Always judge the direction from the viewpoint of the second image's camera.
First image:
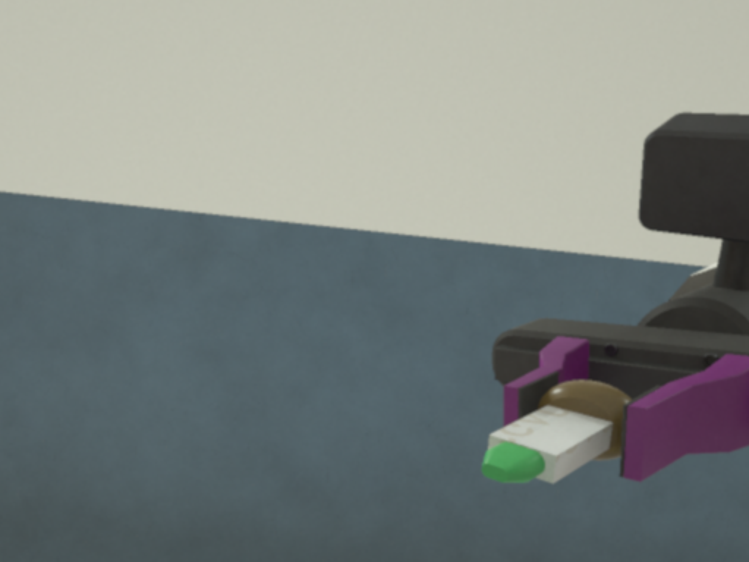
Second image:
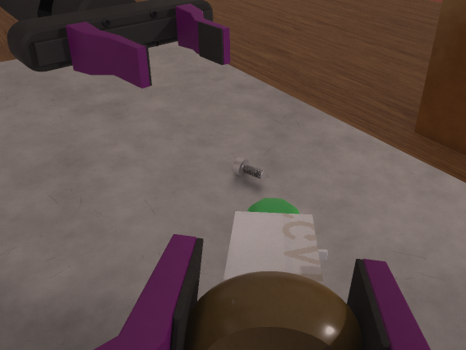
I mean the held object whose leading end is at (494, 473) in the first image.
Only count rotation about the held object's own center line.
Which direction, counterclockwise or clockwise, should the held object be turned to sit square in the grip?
Clockwise

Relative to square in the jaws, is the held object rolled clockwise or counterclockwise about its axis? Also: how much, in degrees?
Counterclockwise, 5°
